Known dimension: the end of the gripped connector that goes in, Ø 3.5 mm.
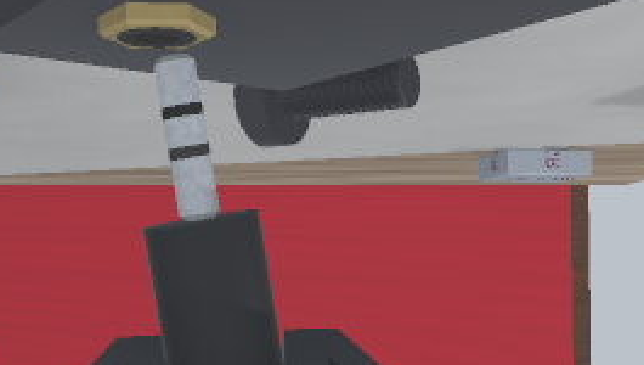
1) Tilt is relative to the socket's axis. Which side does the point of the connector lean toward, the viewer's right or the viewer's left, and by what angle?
The viewer's left, 10.1°

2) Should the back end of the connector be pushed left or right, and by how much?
Left, 10.1°

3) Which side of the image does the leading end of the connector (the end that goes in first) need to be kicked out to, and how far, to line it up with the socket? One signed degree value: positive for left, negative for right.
-10.1°

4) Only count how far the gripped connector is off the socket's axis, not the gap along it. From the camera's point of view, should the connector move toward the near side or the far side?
Toward the near side.

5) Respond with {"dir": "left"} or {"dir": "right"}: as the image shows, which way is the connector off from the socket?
{"dir": "right"}

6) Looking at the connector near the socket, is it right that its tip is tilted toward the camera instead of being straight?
Yes

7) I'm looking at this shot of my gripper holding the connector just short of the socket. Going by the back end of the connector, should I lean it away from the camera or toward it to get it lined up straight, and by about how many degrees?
Toward the camera, 6.3°
